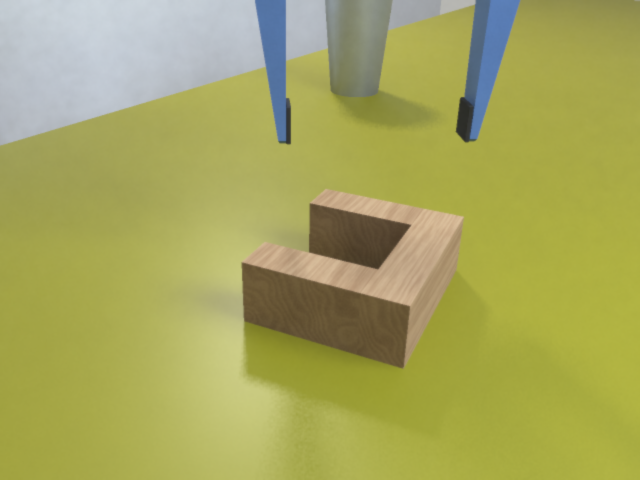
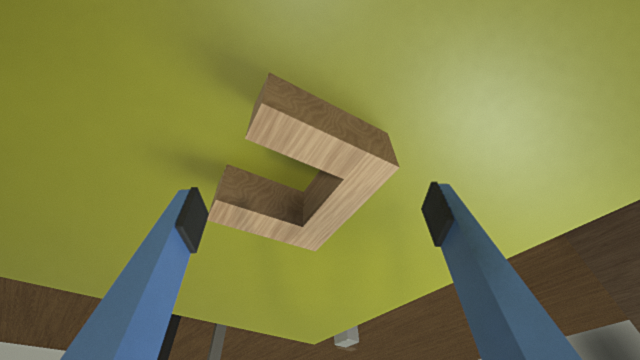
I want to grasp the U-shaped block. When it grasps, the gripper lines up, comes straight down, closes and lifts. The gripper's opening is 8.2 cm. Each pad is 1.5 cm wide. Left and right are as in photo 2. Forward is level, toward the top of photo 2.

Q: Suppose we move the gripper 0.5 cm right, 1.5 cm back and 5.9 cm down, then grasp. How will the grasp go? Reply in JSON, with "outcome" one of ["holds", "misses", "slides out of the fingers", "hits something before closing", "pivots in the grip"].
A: {"outcome": "holds"}

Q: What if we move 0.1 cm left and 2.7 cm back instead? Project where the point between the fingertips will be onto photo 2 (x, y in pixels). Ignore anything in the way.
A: [313, 239]

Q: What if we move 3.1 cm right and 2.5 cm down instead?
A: [385, 154]

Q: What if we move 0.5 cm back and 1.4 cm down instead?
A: [315, 181]
